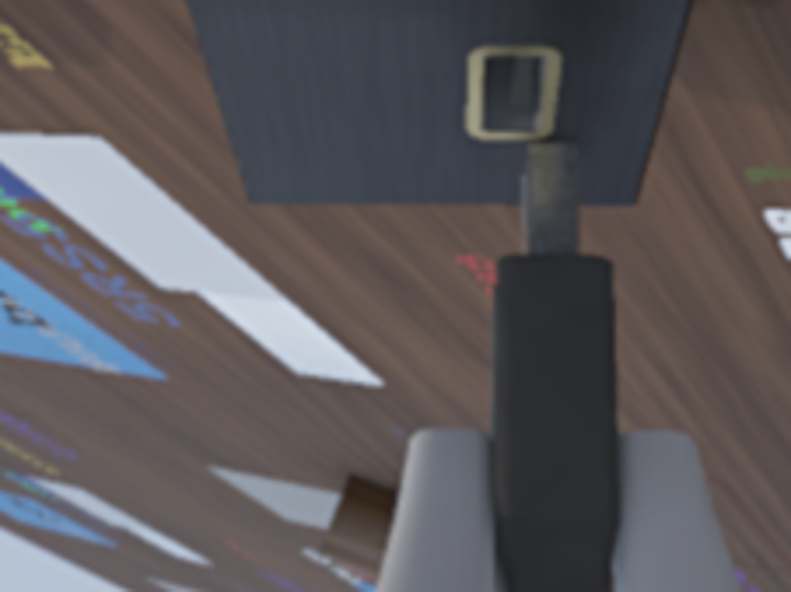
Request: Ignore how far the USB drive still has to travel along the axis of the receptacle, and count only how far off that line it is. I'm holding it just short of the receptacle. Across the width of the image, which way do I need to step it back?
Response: To the left.
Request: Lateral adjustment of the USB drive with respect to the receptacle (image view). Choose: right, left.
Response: Left
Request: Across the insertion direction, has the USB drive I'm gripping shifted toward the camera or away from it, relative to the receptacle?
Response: It has shifted away from the camera.
